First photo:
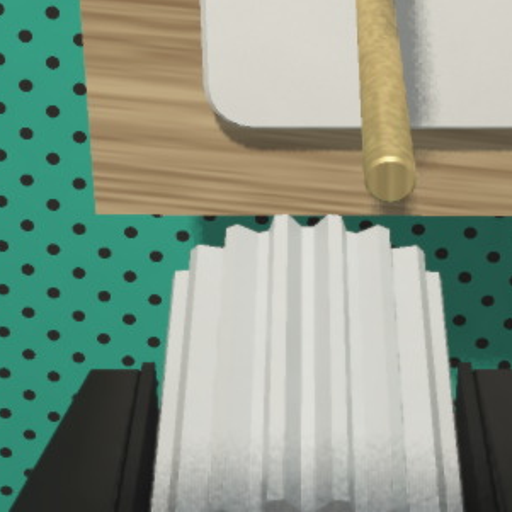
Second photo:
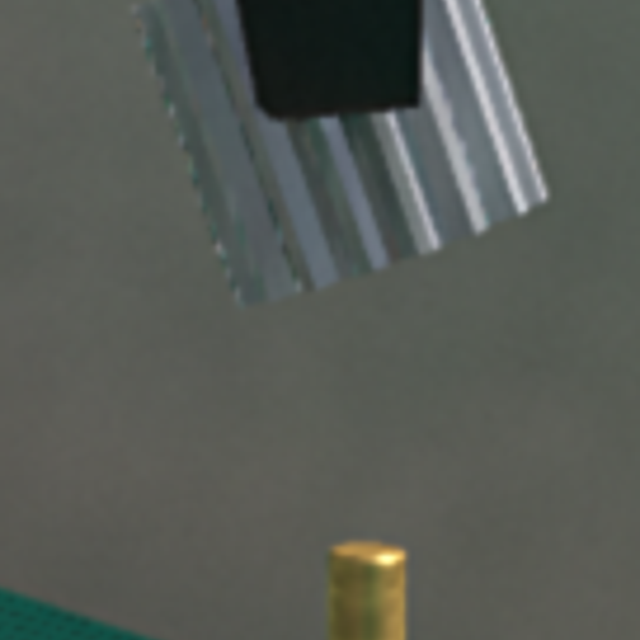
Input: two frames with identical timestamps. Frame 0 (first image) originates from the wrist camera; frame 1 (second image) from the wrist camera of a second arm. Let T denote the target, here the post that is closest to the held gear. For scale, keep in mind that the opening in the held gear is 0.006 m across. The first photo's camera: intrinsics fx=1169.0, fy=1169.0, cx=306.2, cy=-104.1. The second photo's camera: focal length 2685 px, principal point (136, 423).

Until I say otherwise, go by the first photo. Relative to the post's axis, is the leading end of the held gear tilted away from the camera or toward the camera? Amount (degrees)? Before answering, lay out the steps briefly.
If it were straight, the held gear would be seen about 37° from end-on
It's seen about 57° from end-on
Its rear end leans 57 - 37 = 20° away from the camera, so its leading end points toward the camera
=> 20° toward
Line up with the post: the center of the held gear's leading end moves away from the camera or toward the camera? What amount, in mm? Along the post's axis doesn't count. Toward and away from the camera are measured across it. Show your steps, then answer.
The first photo: leading end at (306, 297), post at (390, 181)
The second photo: leading end at (391, 251), post at (366, 550)
Let g be the gap along the axis, d the offset away from the first photo's camera, and s the offset to the right in the first photo
s ≈ -7.9 mm
In the first photo it looks 8.9 mm out along the axis: 0.53 g + 0.85 d + 0.05 s = 8.9
In the second photo it looks 20.8 mm out along the axis: 0.98 g - 0.19 s = 20.8
Solving: g = 19.7 mm, d = -1.3 mm
=> 1.3 mm away
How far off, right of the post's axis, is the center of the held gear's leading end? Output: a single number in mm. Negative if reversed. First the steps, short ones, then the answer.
Leading end at (306, 297), post at (390, 181)
Gap along the axis ≈ 19.6 mm
Pushed straight on, it lands at (310, 172)
Its miss has a component of 79.2 px left
Scale that way ≈ 10.01 px/mm
Offset = 79.2 / 10.01 = 7.9 mm
=> -7.9
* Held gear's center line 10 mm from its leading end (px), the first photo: (306, 412)
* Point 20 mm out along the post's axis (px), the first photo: (401, 310)
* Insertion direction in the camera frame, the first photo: [0.02, -0.31, 0.95]
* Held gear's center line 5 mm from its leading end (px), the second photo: (367, 183)
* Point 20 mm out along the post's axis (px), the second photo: (371, 254)
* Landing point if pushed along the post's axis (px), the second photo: (386, 529)
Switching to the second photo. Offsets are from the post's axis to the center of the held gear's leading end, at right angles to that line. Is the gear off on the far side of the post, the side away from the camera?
Yes
